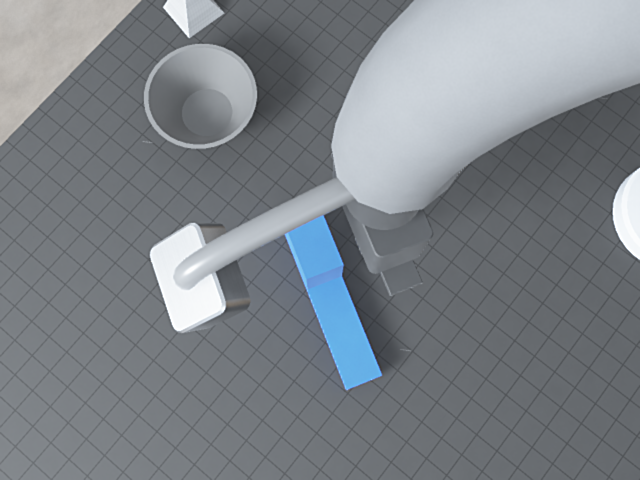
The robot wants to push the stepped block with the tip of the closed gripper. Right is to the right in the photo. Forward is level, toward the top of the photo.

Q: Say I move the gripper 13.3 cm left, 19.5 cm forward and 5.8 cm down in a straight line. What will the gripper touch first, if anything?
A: The bowl
